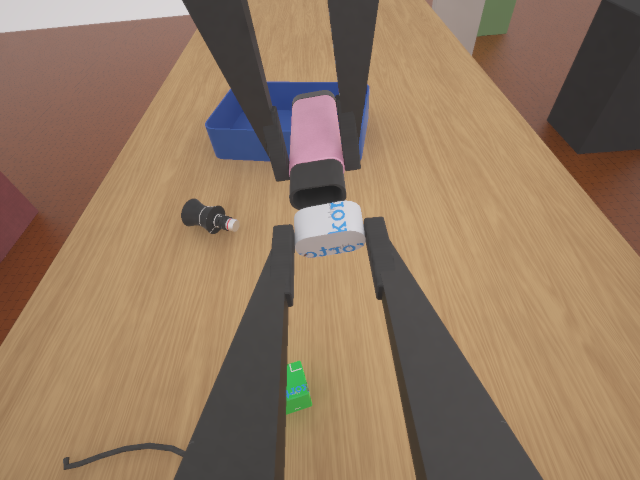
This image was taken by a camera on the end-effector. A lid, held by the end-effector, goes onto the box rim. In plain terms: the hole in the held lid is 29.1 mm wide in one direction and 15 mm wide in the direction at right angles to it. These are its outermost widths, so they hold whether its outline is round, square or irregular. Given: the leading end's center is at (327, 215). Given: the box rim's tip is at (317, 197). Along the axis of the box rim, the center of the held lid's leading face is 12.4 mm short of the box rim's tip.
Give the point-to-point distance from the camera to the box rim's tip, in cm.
17.0 cm
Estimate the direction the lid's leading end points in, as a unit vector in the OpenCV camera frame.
[-0.06, -0.84, 0.54]
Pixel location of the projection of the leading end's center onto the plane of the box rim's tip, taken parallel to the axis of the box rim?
(326, 198)
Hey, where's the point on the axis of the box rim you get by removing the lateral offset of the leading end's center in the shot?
(318, 214)
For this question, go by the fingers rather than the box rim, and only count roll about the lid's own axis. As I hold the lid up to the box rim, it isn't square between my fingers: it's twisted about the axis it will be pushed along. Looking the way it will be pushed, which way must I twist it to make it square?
Clockwise
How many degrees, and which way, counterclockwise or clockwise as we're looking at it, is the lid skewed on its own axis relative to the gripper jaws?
9 degrees counterclockwise
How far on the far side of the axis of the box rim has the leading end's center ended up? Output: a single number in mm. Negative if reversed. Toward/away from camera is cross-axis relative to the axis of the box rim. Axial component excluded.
0.6
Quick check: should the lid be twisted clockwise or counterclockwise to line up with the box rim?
clockwise
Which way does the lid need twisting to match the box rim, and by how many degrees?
Clockwise, 4°
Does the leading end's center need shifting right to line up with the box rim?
no
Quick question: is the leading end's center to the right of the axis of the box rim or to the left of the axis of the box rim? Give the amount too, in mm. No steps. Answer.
4.2 mm right
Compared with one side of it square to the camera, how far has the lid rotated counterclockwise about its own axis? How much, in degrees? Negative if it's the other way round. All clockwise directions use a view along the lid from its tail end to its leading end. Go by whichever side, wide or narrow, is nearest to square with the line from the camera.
8
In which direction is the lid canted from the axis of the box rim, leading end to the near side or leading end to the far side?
near side
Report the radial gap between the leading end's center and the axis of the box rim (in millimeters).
4.2
